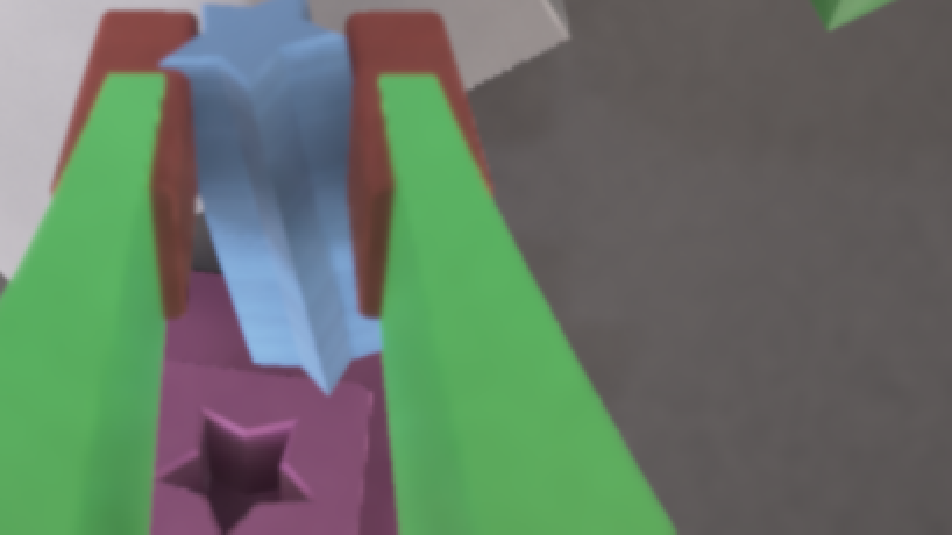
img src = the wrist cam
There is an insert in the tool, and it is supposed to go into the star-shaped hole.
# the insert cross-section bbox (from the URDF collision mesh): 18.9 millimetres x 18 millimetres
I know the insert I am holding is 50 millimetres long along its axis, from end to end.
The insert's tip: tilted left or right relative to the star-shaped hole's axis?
Right

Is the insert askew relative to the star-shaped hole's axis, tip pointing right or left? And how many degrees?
11° right

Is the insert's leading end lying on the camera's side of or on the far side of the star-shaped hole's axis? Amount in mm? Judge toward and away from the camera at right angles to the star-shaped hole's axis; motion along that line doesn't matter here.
7.4 mm to the far side

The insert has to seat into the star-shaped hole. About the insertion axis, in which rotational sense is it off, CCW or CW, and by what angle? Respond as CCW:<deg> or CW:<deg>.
CCW:9

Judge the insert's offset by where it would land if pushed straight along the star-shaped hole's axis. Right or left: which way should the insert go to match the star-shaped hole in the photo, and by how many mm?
Left, 12.2 mm

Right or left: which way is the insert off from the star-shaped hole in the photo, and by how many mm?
Right, 12.2 mm

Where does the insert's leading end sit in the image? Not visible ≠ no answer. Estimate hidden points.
x=325, y=339

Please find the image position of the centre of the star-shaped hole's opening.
x=237, y=468

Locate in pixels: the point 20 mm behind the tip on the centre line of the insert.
x=299, y=236

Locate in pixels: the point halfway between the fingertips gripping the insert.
x=271, y=76

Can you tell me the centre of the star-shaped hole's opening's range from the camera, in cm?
14.3 cm

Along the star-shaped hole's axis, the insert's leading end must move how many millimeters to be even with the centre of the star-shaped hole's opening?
21.7 mm

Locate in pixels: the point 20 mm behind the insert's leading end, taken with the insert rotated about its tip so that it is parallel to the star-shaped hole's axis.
x=330, y=235
